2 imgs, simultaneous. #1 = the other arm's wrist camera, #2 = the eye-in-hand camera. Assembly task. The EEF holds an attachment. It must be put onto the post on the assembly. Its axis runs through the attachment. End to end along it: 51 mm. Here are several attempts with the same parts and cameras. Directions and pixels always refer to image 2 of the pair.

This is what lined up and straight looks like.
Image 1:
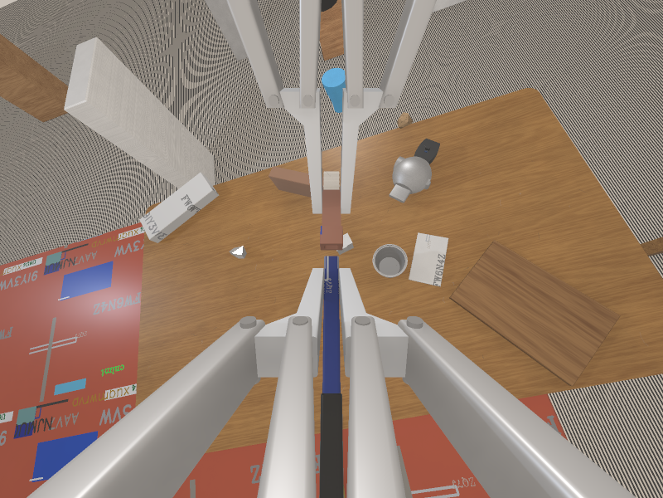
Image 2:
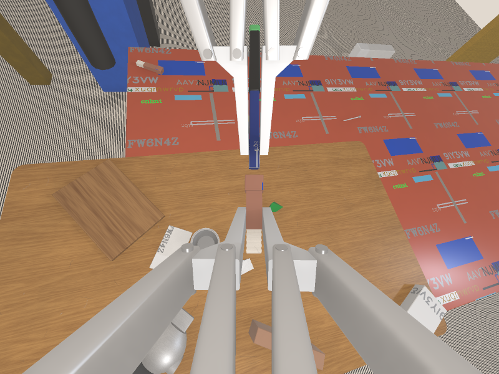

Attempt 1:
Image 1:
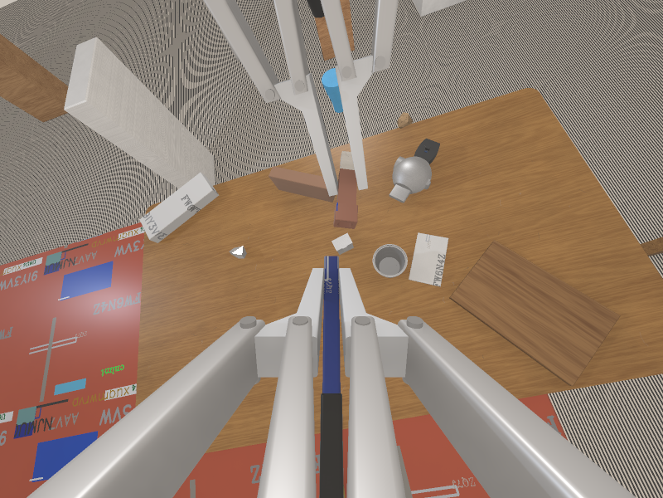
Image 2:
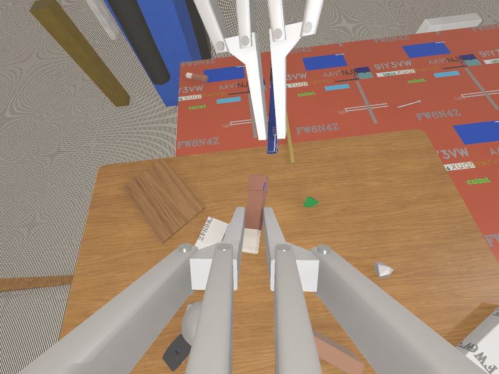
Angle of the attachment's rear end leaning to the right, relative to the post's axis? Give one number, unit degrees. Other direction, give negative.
-3.9

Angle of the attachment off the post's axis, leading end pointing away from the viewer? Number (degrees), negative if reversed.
0.6

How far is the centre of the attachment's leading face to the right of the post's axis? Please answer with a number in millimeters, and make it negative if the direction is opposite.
-8

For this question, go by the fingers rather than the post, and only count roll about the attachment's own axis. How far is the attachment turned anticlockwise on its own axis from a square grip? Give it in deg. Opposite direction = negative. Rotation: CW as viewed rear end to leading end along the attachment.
20.0

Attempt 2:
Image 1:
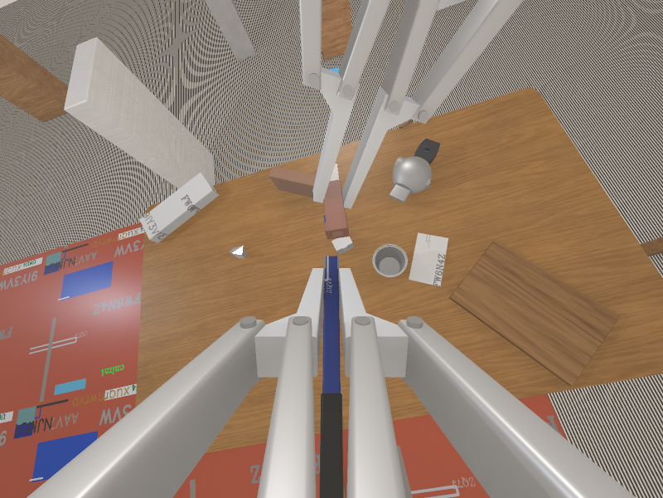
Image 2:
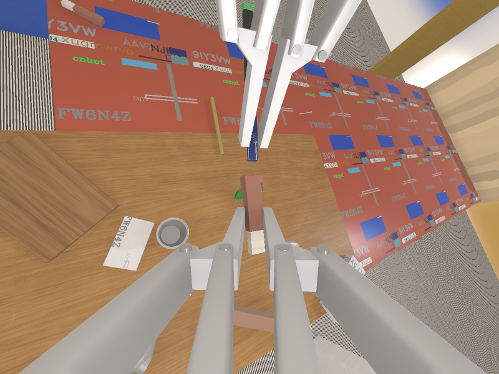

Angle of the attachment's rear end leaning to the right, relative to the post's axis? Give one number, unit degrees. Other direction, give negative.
2.6

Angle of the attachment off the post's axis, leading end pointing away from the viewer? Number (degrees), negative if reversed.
-6.2

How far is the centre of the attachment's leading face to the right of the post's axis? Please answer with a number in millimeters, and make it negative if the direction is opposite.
-2

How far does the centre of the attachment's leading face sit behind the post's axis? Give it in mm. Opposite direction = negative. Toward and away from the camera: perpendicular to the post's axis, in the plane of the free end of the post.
-5

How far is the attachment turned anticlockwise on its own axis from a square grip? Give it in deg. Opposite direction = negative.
-26.6

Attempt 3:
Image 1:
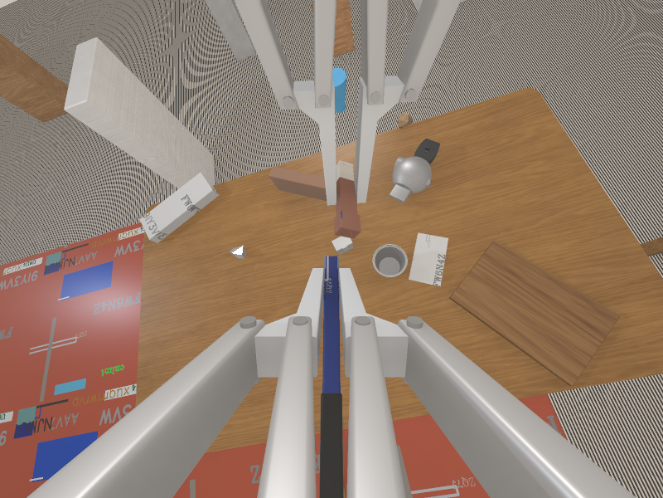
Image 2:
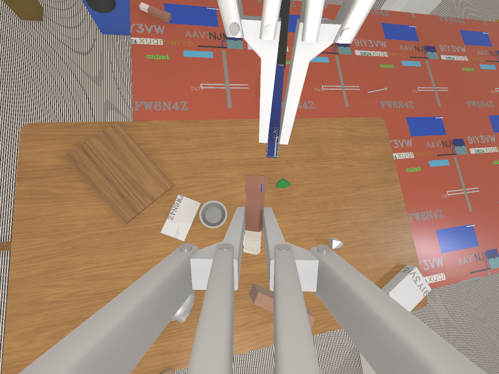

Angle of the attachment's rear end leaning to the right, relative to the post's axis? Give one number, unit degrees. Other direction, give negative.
0.9

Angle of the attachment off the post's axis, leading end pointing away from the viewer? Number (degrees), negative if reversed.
-1.8

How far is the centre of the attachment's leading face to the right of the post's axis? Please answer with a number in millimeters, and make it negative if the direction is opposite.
-9

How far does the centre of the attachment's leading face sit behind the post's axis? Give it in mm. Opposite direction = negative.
-2

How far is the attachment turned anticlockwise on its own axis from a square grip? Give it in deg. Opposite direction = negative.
24.0
